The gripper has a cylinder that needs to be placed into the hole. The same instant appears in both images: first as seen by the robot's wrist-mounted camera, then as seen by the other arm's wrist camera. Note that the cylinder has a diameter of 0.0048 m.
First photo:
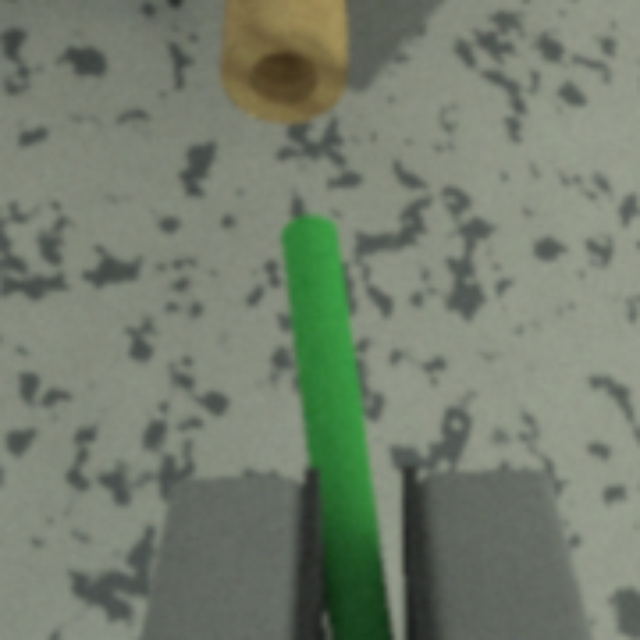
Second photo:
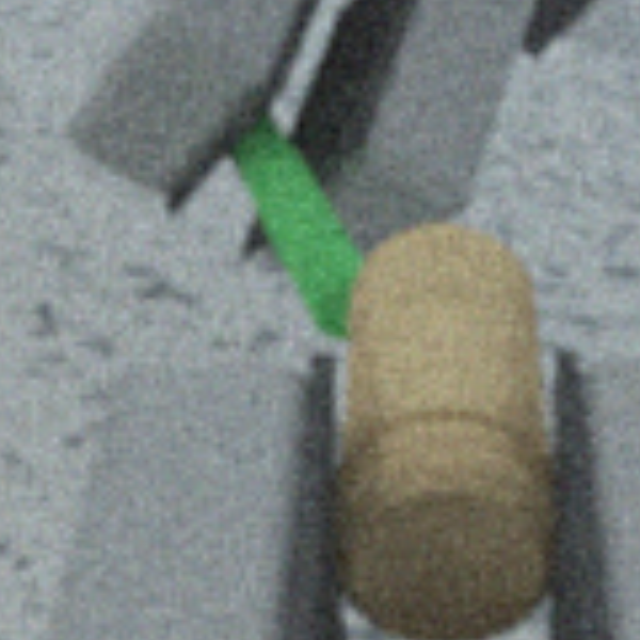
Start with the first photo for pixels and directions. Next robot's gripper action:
Swing the cylinder's rear end 7° left and 14° closer to the camera, pivoting on its tip. Move the cylinder 2.1 mm left and 8.0 mm closer to the camera. Then slide it straight in.
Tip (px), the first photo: [307, 225]
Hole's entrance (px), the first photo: [283, 78]
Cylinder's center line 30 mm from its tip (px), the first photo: [352, 567]
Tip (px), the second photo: [349, 309]
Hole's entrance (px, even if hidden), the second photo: [443, 303]
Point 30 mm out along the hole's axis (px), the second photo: [441, 96]
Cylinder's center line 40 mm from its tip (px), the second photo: [254, 141]
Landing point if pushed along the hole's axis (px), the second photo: [343, 388]
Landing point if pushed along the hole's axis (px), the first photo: [307, 149]
